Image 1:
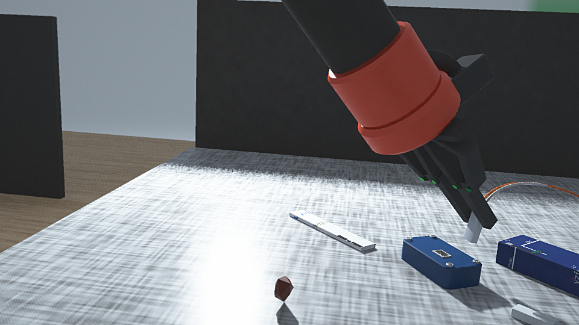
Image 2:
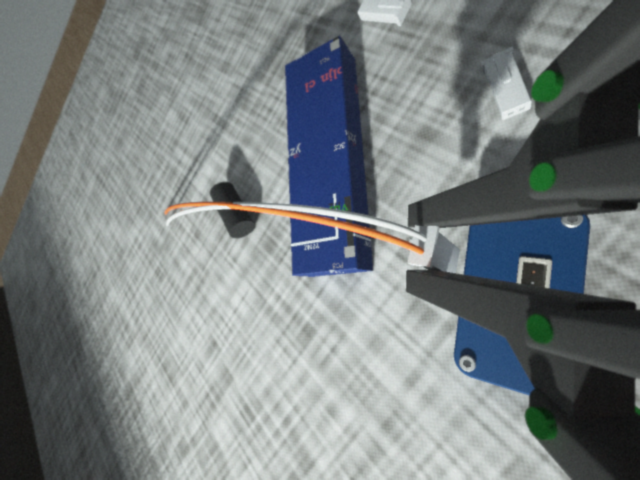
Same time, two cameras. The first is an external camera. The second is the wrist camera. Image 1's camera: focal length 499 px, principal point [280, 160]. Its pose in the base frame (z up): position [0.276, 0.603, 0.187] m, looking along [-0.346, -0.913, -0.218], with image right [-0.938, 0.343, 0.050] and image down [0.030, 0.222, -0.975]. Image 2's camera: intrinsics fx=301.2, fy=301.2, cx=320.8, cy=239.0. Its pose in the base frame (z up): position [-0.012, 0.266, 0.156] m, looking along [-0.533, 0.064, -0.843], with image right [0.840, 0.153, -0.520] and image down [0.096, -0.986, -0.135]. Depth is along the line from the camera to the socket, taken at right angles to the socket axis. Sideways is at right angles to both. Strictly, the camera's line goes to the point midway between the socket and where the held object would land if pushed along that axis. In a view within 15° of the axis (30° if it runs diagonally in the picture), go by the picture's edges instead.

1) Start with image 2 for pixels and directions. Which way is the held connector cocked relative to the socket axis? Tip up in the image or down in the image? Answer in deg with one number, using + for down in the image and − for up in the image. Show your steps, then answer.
Tip at [448, 262]
20 mm back along its center line: [431, 251]
If it were straight, that would be at [439, 257]
The difference has a component of 7.1 px up in the image
At about 2.96 px/mm, that's 7.1 / 2.96 = 2.4 mm
Its tail end leans asin(2.4 / 20) = 7° that way, so its tip points down in the image
Answer: +7
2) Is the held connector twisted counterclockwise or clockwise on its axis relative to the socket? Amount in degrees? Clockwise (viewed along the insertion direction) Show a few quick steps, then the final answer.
Across its tip, its midline runs from [446, 276] to [451, 247]
Matched to the socket, that would run from [446, 276] to [450, 247]
So it's rolled about 2° clockwise
Answer: clockwise, 2 degrees
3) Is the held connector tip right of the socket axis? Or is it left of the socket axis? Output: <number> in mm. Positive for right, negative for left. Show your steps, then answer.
Tip at [448, 262], socket at [533, 277]
Gap along the axis ≈ 9.8 mm
Pushed straight in, it lands at [452, 263]
Its miss has a component of 79.3 px left
Scale that way ≈ 2.92 px/mm
Offset = 79.3 / 2.92 = 27.2 mm
Answer: -27.2
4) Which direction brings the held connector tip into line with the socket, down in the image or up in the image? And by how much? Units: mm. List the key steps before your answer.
Tip at [448, 262], socket at [533, 277]
Gap along the axis ≈ 9.8 mm
Pushed straight in, it lands at [452, 263]
Its miss has a component of 15.7 px up in the image
Scale that way ≈ 2.57 px/mm
Offset = 15.7 / 2.57 = 6.1 mm
Answer: down, 6.1 mm
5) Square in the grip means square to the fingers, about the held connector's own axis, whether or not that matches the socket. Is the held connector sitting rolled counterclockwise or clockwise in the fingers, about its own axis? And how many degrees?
clockwise, 6 degrees
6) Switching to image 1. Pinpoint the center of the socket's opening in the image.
[441, 253]
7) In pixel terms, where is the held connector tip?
[469, 240]
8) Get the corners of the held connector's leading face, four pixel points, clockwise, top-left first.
[462, 237], [468, 237], [477, 243], [471, 243]
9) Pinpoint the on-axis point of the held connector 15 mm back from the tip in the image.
[475, 225]
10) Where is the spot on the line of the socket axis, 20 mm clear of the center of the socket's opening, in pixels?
[444, 231]
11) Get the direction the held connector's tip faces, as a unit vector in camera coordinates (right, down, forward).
[-0.20, 0.94, 0.26]
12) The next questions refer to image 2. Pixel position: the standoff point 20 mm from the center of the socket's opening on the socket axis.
[538, 275]
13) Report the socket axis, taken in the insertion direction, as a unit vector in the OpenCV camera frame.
[0.52, 0.14, 0.84]
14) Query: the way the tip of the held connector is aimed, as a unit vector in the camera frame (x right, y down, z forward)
[0.61, 0.24, 0.76]
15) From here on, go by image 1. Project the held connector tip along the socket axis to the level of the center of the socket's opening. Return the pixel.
[468, 250]
